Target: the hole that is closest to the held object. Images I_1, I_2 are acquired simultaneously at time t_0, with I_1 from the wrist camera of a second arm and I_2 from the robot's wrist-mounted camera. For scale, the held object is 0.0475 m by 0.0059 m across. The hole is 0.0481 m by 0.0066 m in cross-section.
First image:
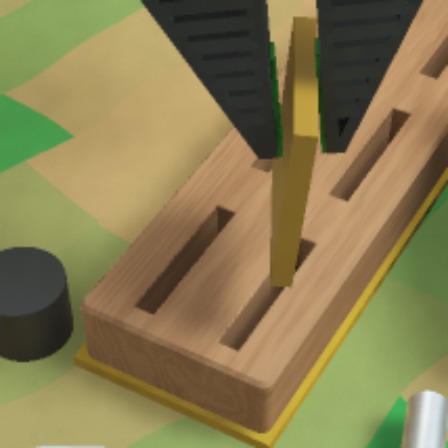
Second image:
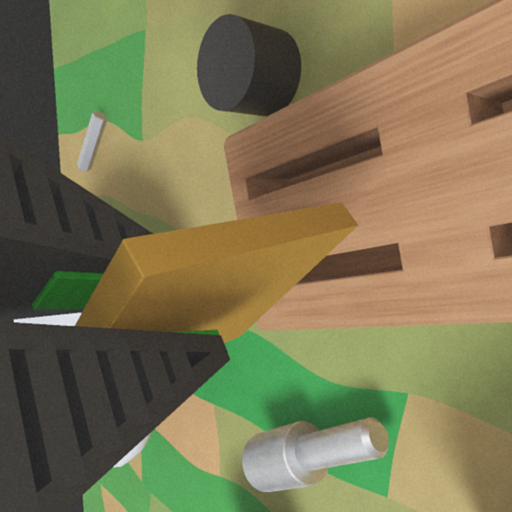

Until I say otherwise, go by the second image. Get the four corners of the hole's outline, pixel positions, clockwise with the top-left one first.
(260, 267), (397, 242), (402, 270), (264, 288)

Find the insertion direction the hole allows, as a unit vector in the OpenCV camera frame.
[0.71, -0.14, 0.69]

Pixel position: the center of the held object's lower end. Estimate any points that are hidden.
(285, 277)

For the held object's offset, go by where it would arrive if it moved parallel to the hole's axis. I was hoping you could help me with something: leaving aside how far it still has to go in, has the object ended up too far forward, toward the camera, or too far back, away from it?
forward

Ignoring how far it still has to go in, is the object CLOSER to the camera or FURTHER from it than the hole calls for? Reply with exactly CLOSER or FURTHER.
CLOSER

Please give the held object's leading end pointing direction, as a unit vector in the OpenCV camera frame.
[0.66, -0.20, 0.72]

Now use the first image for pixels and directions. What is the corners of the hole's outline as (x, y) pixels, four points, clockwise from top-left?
(296, 235), (316, 243), (238, 350), (217, 341)

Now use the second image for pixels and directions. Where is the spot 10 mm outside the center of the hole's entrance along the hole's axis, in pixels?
(297, 273)

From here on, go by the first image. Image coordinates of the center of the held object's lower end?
(281, 225)

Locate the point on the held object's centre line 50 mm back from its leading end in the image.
(305, 75)

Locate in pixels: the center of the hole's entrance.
(268, 290)

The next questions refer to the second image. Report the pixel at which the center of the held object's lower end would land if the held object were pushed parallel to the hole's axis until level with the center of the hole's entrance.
(339, 266)

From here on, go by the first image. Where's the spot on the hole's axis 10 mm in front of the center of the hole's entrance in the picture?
(269, 266)

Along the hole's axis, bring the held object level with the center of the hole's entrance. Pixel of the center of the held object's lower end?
(278, 277)

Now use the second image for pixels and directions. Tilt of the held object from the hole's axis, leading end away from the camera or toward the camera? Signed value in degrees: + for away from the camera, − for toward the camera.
2.5

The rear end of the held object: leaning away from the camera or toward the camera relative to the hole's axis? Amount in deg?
toward, 2.5°

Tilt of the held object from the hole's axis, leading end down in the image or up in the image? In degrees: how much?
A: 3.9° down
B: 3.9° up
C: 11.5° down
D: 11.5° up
B

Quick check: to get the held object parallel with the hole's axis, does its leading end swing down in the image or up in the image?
down

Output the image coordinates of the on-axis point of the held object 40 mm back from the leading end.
(137, 325)

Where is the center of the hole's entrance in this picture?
(321, 268)

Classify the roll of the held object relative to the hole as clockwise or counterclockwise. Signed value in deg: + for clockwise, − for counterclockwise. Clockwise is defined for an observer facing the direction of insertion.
-27.3

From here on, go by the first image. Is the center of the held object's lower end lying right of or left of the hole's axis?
right
